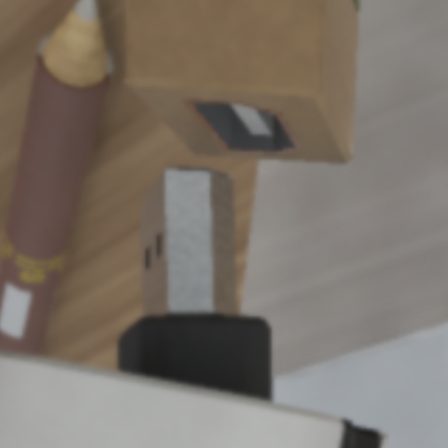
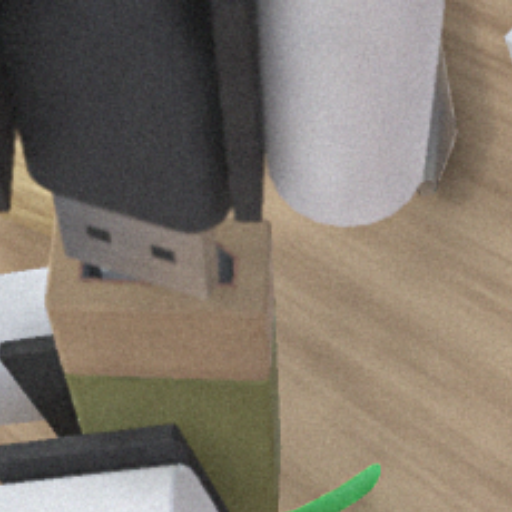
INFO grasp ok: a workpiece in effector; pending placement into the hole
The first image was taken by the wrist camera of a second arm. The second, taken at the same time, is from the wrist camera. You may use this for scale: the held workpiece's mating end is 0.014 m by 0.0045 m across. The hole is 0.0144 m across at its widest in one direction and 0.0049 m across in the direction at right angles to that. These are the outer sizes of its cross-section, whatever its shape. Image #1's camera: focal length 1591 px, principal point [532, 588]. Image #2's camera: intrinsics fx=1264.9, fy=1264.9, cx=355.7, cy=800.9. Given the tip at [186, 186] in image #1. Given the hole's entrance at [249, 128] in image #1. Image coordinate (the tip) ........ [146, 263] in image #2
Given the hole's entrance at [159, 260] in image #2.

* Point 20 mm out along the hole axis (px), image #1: [236, 437]
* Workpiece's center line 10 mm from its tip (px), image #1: [190, 341]
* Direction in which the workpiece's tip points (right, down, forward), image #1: [-0.01, -1.00, -0.08]
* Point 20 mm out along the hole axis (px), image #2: [130, 82]
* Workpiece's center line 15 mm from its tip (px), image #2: [125, 120]
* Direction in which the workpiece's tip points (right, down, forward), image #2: [-0.04, 0.38, 0.93]
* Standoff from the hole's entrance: 4.0 mm
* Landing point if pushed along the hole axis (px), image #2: [151, 293]
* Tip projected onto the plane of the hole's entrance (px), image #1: [188, 124]

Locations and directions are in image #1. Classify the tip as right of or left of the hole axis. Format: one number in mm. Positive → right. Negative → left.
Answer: -3.8

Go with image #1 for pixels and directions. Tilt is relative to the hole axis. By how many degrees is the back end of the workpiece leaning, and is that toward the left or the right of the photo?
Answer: 3.8°, toward the right.

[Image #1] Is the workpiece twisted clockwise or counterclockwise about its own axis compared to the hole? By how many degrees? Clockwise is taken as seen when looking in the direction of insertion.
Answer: 18.9° clockwise

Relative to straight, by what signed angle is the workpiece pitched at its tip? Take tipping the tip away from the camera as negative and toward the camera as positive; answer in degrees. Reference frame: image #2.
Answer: +3.7°
